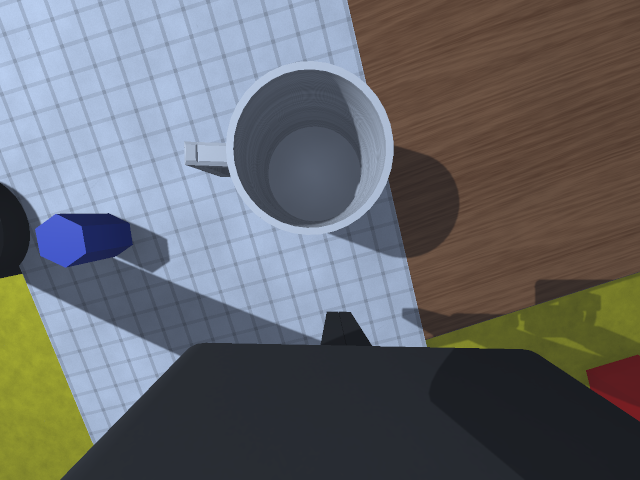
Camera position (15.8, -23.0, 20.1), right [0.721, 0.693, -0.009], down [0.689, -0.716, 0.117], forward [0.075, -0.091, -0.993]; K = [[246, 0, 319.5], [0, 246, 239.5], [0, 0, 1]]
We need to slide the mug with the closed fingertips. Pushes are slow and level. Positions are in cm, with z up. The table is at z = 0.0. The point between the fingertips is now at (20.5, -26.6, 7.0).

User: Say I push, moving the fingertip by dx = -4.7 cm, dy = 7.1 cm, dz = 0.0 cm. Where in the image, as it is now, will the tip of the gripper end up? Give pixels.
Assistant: (369, 162)

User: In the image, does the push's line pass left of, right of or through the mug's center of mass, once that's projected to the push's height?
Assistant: Right of it

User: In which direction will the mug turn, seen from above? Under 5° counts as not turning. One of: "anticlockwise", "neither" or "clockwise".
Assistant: anticlockwise

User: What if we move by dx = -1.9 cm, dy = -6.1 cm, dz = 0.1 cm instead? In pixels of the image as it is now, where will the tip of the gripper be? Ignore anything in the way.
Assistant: (239, 371)

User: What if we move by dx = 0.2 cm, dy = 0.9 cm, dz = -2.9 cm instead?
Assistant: (347, 291)

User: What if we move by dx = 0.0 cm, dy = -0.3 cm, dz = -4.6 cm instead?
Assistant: (331, 294)

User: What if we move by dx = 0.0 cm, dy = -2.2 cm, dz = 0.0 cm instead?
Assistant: (311, 344)

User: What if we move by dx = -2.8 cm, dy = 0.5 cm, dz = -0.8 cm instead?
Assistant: (309, 274)

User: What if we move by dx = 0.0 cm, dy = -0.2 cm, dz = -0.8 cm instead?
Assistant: (335, 314)

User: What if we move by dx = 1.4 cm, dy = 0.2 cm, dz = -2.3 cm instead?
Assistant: (353, 315)
